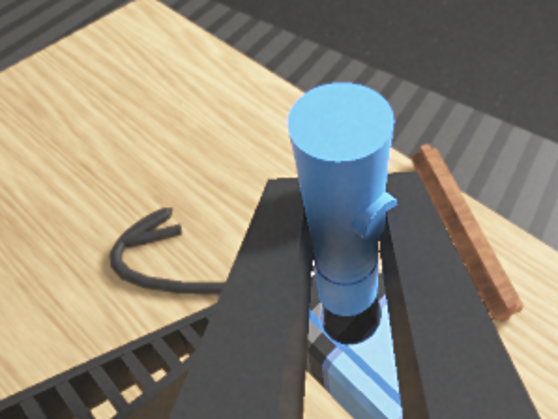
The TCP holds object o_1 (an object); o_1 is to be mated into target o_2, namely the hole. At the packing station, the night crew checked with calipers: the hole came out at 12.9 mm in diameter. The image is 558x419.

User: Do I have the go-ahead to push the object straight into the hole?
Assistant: Yes. It's lined up and straight, so slide it straight in.

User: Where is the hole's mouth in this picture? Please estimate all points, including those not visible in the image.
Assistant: (350, 313)

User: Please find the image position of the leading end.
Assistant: (347, 287)

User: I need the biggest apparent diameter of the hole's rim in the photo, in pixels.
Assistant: 61 px

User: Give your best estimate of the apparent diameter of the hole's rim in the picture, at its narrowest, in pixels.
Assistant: 58 px

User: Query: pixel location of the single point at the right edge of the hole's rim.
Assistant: (380, 311)

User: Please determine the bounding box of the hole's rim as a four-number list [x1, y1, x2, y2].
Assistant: [320, 285, 380, 344]

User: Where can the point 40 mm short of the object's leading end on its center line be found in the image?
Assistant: (342, 161)

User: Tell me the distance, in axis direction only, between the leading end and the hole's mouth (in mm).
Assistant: 12.1 mm

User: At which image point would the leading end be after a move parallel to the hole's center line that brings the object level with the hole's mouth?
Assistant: (348, 313)

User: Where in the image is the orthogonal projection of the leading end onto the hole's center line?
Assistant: (349, 287)
